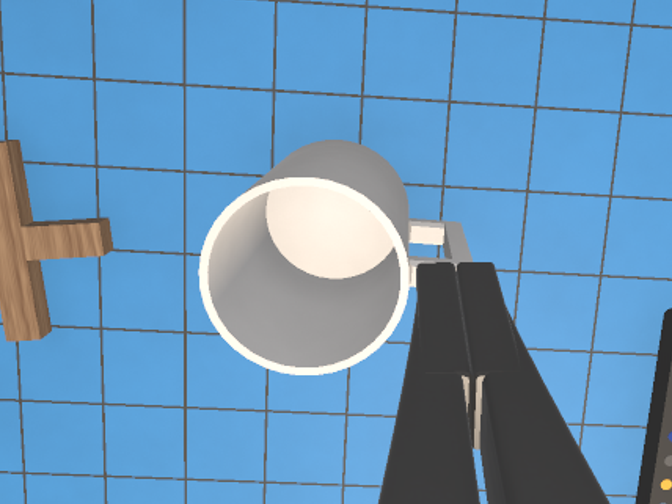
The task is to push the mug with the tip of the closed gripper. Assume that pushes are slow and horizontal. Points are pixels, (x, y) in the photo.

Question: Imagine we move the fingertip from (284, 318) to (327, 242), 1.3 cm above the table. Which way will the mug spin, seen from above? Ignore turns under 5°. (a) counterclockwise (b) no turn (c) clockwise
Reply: b
